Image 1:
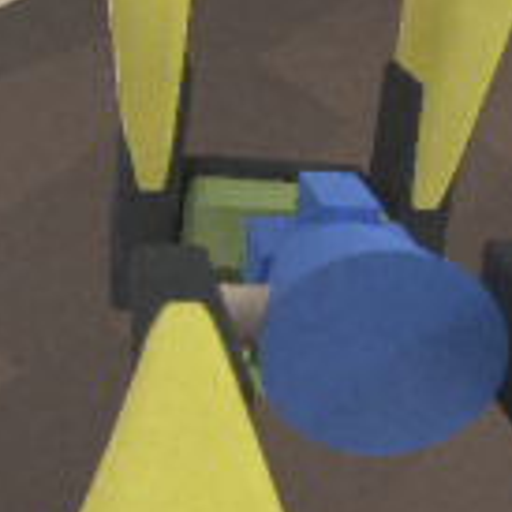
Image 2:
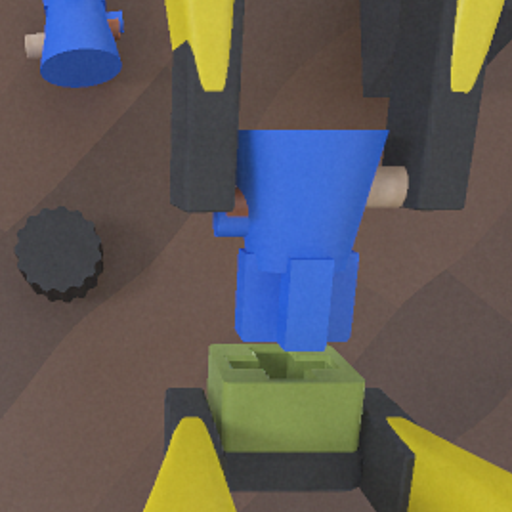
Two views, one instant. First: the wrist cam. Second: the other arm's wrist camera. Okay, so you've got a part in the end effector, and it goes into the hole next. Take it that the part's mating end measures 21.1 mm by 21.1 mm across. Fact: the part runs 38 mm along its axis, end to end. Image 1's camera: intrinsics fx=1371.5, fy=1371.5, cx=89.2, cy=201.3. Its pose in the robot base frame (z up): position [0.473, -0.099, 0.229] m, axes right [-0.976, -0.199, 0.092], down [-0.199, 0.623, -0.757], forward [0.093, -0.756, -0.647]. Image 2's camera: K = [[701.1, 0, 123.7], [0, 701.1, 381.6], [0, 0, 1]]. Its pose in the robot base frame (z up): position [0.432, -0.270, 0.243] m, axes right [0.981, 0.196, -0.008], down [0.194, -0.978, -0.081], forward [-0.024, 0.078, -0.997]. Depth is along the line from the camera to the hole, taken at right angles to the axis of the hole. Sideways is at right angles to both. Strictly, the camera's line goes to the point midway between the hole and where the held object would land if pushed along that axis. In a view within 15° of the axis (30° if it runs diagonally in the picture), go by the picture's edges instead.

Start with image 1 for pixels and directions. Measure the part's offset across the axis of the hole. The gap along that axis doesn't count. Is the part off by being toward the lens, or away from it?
Toward the lens, 9.8 mm.
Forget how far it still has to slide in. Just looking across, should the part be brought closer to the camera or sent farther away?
farther away
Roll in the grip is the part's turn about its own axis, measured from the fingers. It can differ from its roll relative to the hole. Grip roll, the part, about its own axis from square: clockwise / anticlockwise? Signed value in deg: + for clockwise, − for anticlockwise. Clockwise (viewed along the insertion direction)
3
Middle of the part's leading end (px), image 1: (317, 243)
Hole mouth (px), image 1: (285, 304)
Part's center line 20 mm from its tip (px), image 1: (348, 295)
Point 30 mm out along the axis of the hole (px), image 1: (325, 390)
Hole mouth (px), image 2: (281, 361)
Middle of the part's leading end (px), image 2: (290, 337)
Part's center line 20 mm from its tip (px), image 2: (298, 234)
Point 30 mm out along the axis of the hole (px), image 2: (291, 222)
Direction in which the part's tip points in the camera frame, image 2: [0.00, 0.95, 0.33]
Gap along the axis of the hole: 9.1 mm
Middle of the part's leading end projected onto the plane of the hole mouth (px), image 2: (287, 380)
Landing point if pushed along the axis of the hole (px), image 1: (305, 223)
